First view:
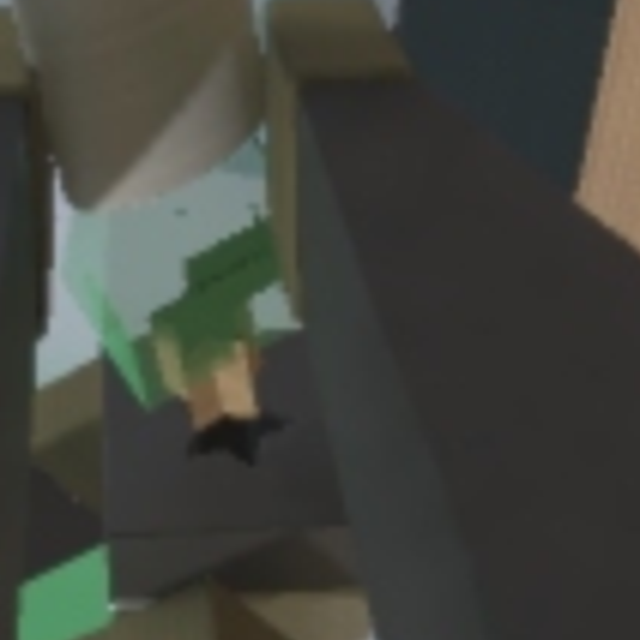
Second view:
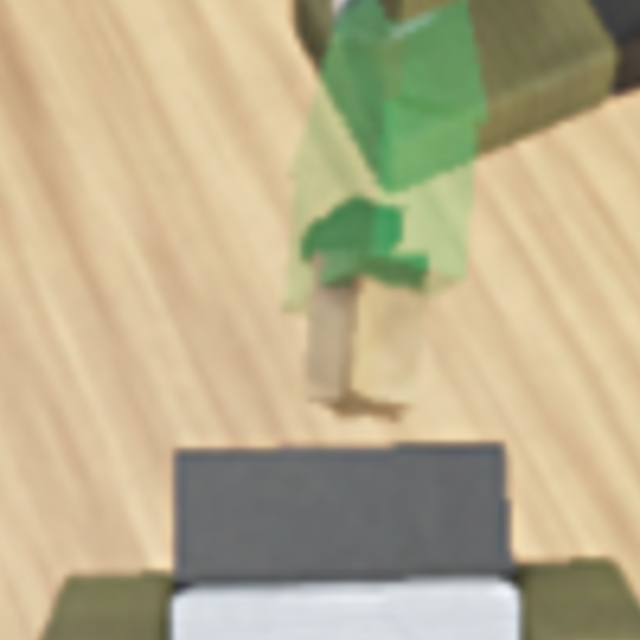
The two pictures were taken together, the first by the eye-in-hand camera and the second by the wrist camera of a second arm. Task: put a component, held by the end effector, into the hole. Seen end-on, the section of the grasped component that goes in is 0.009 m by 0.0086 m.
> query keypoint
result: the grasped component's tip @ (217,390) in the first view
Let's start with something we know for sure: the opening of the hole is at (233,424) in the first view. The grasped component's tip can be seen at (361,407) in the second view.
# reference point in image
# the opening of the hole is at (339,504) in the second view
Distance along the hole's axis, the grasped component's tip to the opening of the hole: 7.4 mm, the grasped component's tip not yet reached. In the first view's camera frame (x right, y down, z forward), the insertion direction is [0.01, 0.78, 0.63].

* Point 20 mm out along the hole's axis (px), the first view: (233,278)
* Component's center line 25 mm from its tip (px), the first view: (182,224)
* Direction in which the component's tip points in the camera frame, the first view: [0.12, 0.69, 0.72]
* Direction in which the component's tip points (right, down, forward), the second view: [-0.08, 0.97, -0.24]
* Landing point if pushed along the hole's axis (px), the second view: (365,496)
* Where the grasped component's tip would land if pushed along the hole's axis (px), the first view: (218,442)
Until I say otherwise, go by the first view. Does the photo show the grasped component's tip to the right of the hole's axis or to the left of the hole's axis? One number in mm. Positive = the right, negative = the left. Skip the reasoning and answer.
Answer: -1.4
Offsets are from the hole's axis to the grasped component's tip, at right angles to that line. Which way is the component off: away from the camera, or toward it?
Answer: toward
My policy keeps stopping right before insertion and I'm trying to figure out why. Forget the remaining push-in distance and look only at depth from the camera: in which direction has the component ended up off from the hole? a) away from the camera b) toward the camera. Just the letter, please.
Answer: b
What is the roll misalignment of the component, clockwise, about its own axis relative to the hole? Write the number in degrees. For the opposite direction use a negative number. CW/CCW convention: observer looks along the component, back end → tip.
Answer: -26
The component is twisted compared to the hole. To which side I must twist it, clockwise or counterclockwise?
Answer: Clockwise
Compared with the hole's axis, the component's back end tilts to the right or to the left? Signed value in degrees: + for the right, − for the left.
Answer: -6
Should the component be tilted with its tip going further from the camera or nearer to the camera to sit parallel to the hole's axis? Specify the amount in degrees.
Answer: 7° nearer
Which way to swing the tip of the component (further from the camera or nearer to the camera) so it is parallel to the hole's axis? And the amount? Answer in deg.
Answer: 7° nearer
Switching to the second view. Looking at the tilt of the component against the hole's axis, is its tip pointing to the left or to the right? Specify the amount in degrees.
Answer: 7° left
